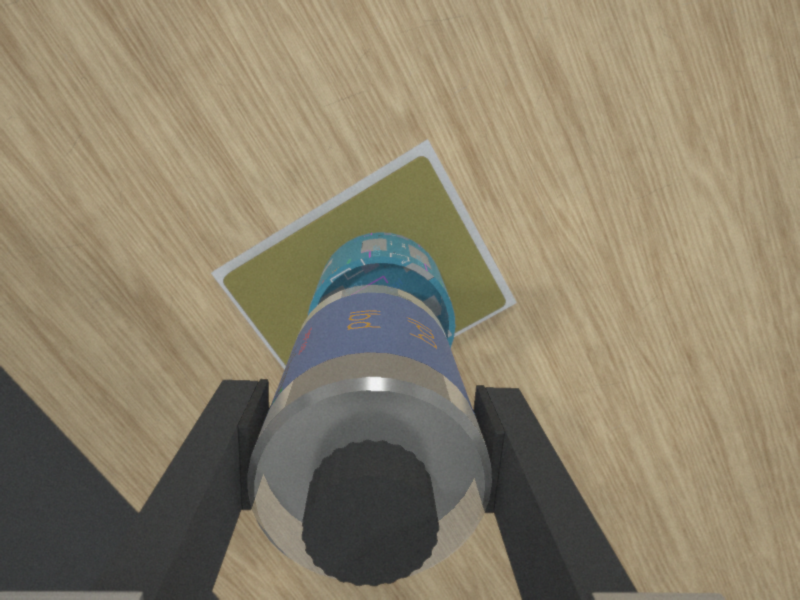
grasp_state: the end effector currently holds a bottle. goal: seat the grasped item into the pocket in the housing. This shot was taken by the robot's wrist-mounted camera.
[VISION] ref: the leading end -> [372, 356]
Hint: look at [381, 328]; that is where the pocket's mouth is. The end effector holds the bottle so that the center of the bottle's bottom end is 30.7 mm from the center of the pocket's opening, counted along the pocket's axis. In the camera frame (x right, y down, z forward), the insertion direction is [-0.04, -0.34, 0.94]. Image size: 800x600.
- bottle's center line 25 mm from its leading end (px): [372, 388]
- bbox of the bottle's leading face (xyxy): [301, 289, 441, 417]
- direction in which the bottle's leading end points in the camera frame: [-0.05, -0.30, 0.95]
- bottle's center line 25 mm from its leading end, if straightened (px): [371, 390]
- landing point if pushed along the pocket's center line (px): [373, 324]
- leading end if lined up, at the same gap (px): [381, 360]

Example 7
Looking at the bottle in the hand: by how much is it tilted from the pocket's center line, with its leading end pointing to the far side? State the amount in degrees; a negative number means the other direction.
2

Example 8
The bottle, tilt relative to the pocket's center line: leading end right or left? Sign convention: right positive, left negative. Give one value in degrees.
-1

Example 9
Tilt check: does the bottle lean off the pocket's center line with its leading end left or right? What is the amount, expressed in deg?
1° left

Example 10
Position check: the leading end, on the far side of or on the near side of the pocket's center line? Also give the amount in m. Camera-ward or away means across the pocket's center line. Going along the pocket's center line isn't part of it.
0.0018 m to the near side

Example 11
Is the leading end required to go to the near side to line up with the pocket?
no
